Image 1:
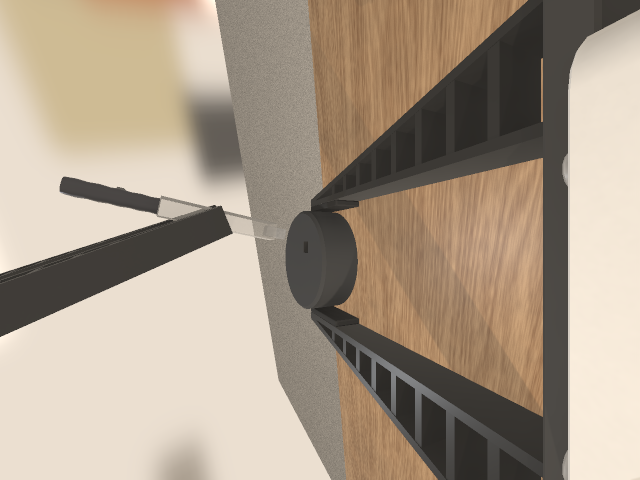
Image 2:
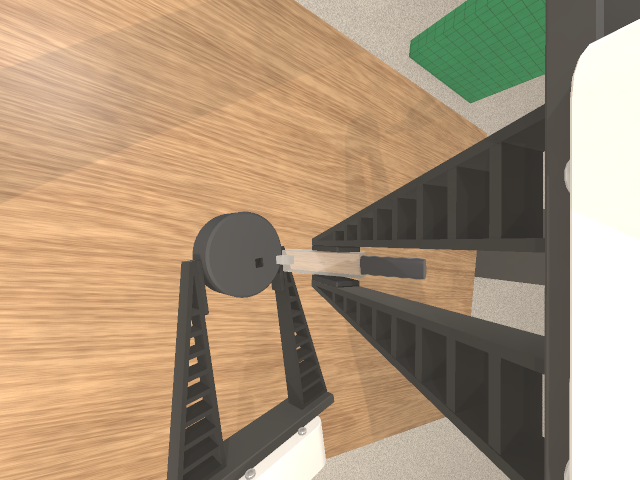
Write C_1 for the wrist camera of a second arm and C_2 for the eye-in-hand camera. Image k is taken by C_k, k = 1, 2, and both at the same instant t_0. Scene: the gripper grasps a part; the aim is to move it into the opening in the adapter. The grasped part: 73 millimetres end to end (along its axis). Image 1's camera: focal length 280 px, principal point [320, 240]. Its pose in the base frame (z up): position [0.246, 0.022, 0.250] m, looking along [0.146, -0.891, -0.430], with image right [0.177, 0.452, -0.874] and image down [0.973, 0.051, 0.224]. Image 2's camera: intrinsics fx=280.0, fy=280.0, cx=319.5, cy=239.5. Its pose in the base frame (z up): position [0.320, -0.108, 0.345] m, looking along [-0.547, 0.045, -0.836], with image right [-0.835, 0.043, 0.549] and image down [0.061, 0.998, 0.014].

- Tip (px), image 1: [283, 234]
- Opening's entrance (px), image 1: [305, 247]
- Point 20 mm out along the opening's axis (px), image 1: [261, 247]
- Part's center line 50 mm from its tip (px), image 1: [150, 204]
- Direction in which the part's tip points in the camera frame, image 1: [0.86, 0.20, 0.48]
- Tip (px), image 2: [278, 259]
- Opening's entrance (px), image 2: [259, 262]
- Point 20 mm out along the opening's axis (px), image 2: [283, 265]
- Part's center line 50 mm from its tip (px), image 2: [368, 265]
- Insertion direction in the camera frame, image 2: [-0.72, 0.00, 0.69]
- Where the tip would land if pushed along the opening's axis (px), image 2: [267, 258]
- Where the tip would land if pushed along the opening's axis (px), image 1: [304, 234]
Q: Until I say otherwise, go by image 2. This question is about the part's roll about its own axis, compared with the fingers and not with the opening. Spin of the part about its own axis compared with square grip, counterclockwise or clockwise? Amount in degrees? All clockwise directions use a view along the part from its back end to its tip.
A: Hard to tell from this view: somewhere between 3° clockwise and 27° counterclockwise. I'd look again from closer, or from another side.
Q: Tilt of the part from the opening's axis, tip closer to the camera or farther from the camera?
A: Closer
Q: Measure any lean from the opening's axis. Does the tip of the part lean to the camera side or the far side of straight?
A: It leans to the camera side, by 12°.
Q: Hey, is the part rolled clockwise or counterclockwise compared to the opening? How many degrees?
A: Can't tell exactly from this view: somewhere between 9° clockwise and 21° counterclockwise. I'd look again from closer, or from another side.
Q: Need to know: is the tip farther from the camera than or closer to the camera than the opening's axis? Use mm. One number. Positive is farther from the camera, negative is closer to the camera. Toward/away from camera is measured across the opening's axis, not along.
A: 5.0
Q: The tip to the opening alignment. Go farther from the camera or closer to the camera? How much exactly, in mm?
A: Closer, 5.0 mm
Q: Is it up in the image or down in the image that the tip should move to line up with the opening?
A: Down
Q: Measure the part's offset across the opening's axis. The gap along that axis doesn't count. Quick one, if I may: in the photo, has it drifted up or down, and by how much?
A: Up, 2.7 mm
